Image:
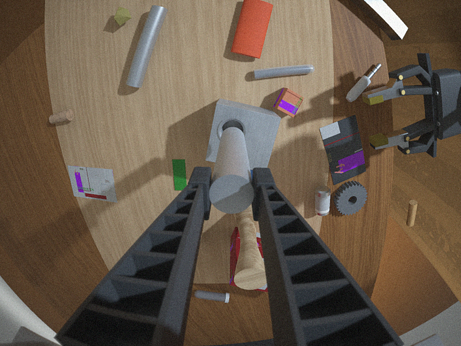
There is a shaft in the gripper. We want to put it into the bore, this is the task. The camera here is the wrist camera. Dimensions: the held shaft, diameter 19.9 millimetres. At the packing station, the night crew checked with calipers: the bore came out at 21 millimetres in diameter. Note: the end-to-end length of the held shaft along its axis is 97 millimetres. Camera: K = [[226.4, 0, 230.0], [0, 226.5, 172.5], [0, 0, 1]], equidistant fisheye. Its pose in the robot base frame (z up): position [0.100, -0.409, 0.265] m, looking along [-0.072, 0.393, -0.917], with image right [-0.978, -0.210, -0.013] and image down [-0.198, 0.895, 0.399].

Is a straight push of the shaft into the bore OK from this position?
Yes. It's lined up and straight, so slide it straight in.

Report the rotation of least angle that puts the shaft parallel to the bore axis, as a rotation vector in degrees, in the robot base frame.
[0, 0, 0]

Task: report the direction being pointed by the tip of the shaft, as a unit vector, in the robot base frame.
[0.00, 0.00, -1.00]
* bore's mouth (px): (232, 131)
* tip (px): (232, 138)
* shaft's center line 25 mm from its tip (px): (232, 147)
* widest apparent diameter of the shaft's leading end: 24 px
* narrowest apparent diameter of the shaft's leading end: 23 px
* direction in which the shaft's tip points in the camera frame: [0.01, -0.40, 0.92]
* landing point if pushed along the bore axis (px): (232, 131)
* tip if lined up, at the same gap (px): (232, 138)
